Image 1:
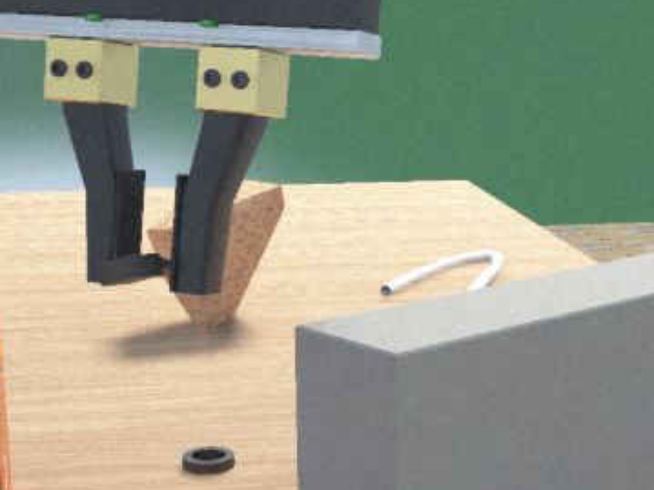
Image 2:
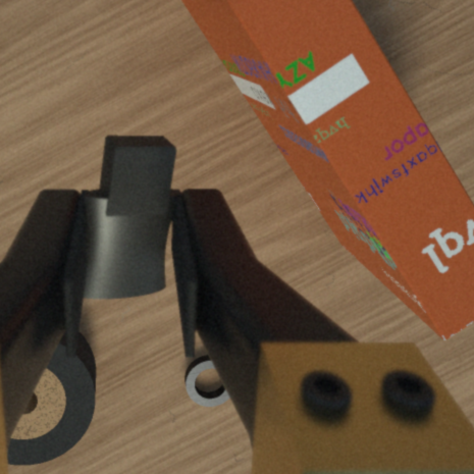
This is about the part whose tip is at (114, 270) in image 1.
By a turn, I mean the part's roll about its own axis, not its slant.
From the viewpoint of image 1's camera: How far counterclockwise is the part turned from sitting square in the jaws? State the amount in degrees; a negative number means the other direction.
19.0
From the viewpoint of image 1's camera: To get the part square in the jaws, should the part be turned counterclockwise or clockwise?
Clockwise
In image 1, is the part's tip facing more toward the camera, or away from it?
Toward
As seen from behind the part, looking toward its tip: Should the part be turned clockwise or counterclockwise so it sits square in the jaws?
Counterclockwise
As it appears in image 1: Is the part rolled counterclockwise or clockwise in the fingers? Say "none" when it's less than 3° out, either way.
Counterclockwise
